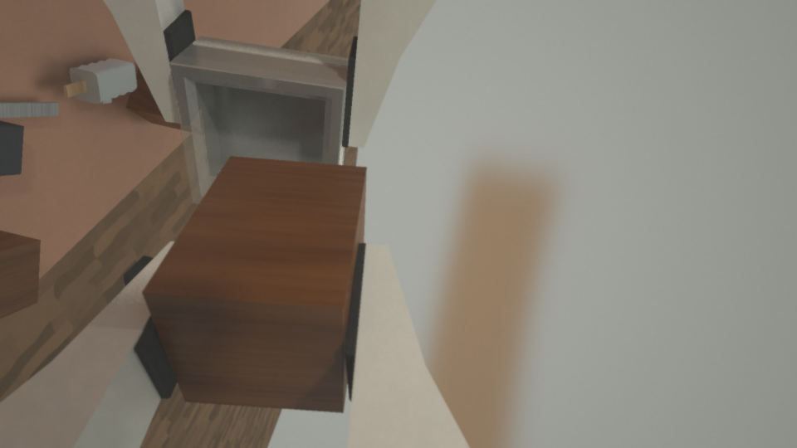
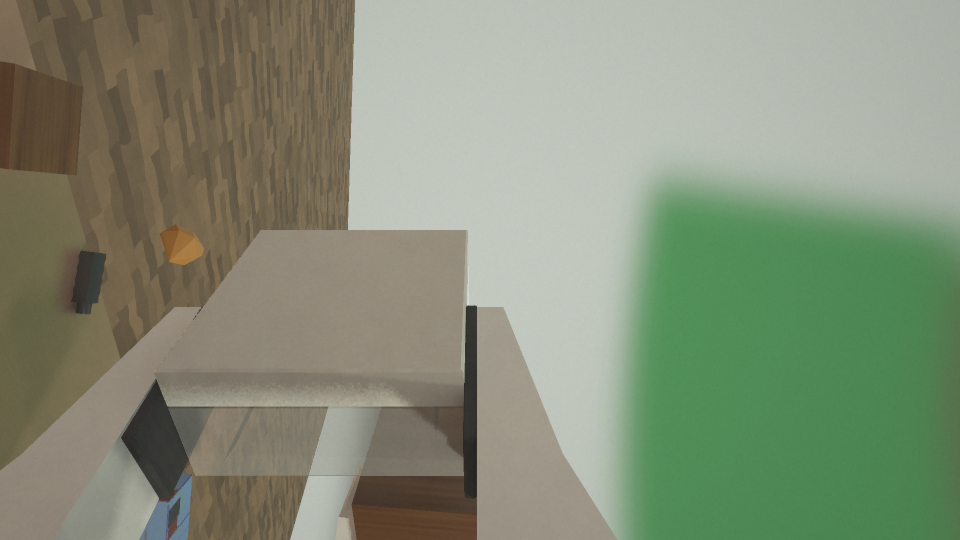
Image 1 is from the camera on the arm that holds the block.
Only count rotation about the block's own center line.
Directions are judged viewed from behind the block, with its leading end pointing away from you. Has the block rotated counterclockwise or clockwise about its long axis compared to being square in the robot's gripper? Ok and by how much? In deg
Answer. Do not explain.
3° clockwise
